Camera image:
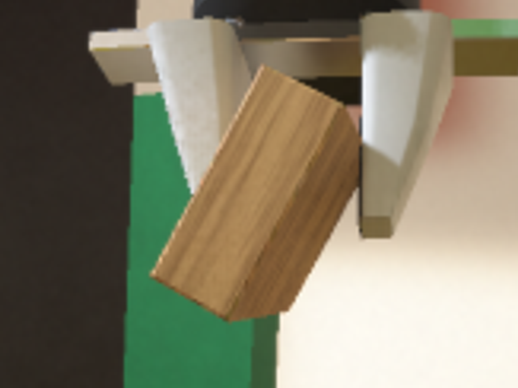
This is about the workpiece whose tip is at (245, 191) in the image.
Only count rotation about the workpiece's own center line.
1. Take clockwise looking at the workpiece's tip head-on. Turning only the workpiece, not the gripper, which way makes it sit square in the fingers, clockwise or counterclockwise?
Counterclockwise

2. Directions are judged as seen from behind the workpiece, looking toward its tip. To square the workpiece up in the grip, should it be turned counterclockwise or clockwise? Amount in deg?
Clockwise, 27.9°

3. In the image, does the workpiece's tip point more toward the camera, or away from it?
Toward
